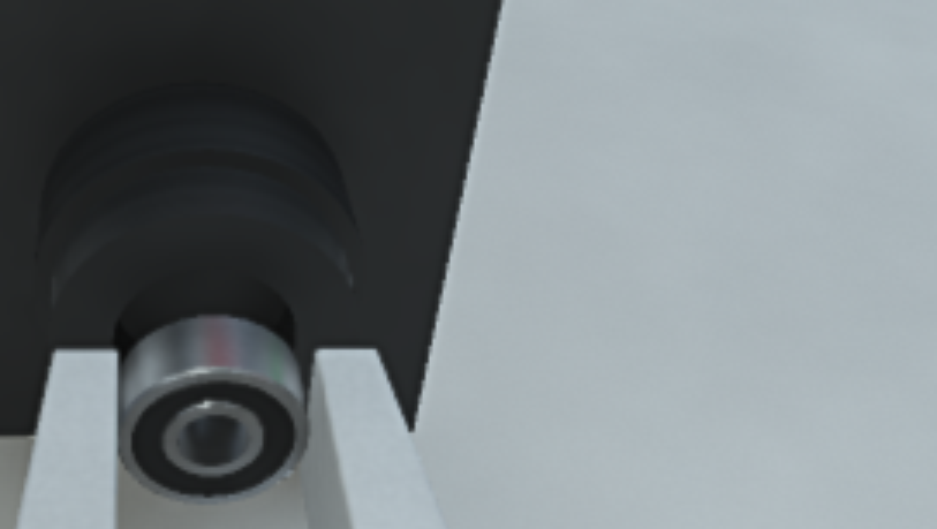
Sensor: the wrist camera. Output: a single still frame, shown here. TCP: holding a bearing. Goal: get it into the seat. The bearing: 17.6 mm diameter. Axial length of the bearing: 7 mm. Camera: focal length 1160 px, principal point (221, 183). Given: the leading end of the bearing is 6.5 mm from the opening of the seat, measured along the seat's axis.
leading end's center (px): (209, 386)
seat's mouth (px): (205, 341)
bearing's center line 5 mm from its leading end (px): (212, 424)
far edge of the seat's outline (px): (210, 406)
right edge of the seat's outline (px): (296, 333)
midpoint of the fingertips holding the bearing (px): (212, 416)
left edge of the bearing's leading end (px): (117, 394)
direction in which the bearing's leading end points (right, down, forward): [-0.07, -0.56, 0.83]
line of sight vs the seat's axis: 42°
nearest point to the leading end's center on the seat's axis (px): (209, 386)
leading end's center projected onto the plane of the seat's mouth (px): (205, 341)
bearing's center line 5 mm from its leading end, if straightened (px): (212, 424)
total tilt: 0°
